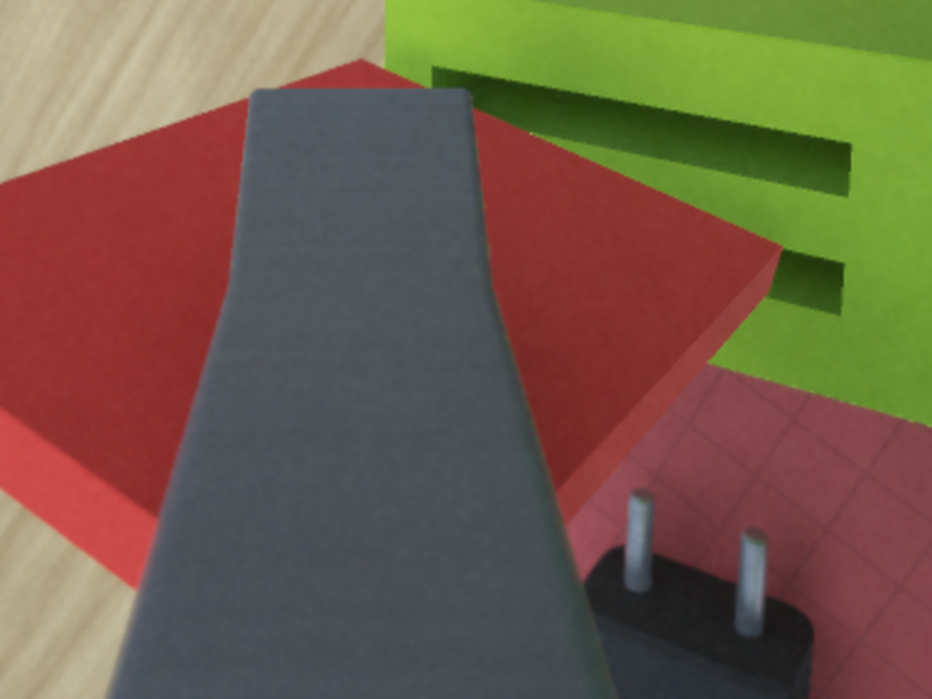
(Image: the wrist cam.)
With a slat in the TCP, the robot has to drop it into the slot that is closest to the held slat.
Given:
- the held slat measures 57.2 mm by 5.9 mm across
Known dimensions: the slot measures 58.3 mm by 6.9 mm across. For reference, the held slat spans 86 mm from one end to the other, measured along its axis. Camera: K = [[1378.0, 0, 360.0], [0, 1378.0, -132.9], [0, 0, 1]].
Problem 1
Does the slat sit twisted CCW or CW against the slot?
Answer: It sits twisted 12° CW.
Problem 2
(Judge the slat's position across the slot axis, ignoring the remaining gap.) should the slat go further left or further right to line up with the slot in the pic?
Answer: further right
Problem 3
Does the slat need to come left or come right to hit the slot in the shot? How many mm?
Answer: Right, 2.1 mm
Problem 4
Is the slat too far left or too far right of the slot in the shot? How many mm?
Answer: Left, 2.1 mm
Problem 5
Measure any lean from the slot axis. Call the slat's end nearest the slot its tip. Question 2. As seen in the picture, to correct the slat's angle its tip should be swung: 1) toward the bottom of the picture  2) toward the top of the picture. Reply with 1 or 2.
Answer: 2
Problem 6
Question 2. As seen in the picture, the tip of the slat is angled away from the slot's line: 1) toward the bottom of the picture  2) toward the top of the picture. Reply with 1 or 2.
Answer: 1
